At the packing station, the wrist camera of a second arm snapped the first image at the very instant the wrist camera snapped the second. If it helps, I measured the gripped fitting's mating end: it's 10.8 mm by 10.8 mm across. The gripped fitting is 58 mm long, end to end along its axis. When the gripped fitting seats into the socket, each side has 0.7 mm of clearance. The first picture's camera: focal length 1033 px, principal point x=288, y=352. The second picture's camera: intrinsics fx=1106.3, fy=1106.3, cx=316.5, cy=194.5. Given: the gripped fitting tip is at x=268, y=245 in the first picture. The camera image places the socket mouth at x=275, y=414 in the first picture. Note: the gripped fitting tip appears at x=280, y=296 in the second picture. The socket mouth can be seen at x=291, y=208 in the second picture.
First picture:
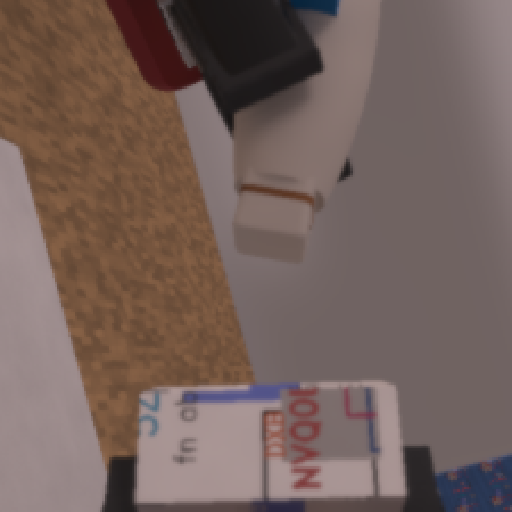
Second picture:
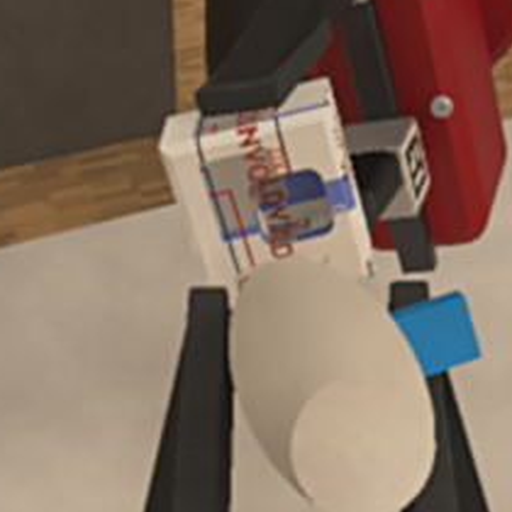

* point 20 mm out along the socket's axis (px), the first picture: x=271, y=288
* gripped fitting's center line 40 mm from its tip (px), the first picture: x=317, y=19
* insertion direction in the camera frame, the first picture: [0.03, 0.87, -0.50]
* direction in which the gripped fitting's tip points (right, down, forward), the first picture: [-0.19, 0.93, -0.31]
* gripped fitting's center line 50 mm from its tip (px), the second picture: x=347, y=418
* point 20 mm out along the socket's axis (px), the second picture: x=291, y=264
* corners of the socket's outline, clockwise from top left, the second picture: x=245, y=183, x=318, y=165, x=337, y=232, x=265, y=249
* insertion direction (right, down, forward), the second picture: [-0.02, -0.40, 0.92]
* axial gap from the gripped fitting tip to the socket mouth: 28.7 mm
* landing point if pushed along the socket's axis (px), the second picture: x=282, y=211
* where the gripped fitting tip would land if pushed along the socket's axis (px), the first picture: x=273, y=420

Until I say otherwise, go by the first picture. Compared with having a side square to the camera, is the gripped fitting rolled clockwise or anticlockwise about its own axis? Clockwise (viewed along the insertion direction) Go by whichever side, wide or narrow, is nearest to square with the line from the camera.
clockwise

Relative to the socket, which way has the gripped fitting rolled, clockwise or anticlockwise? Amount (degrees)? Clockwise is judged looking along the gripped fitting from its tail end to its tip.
anticlockwise, 1°

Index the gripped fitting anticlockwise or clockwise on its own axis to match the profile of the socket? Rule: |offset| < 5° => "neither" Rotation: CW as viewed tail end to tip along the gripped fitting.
neither

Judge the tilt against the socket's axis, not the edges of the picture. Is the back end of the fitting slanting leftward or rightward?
It slants rightward.

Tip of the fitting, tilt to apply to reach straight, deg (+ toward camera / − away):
12°

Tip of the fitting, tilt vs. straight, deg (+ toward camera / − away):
-12°

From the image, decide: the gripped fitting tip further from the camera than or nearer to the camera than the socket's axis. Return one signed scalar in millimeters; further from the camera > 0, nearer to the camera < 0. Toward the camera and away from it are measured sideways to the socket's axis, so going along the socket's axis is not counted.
1.6

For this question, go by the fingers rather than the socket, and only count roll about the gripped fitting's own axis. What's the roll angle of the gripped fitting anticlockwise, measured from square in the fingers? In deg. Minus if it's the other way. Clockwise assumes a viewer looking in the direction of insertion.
15

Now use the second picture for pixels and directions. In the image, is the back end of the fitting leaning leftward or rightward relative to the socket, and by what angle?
Rightward, 8°
